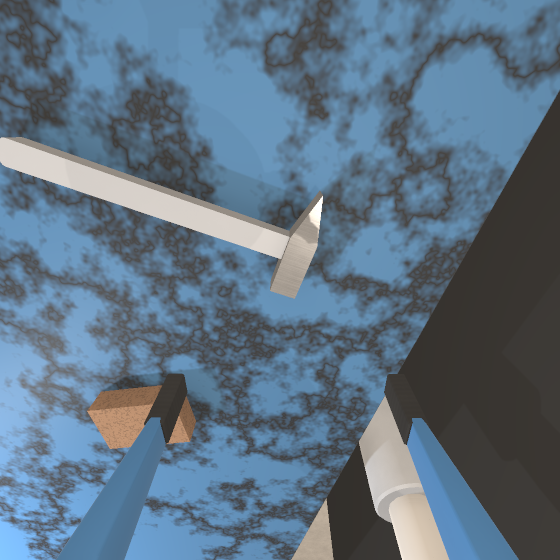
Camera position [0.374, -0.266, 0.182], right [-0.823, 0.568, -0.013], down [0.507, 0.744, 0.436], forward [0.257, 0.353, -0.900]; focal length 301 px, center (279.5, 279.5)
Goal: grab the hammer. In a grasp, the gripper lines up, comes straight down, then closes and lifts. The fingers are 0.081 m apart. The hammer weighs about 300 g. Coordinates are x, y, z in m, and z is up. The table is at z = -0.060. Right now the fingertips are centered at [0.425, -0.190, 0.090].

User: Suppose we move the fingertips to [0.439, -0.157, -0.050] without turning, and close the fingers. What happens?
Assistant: It slips out as the fingers close.

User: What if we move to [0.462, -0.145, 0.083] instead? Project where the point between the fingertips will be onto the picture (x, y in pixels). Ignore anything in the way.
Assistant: [274, 457]

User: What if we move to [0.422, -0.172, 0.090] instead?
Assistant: [314, 407]

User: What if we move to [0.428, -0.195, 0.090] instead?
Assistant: [272, 378]

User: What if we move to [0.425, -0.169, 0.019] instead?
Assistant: [303, 321]
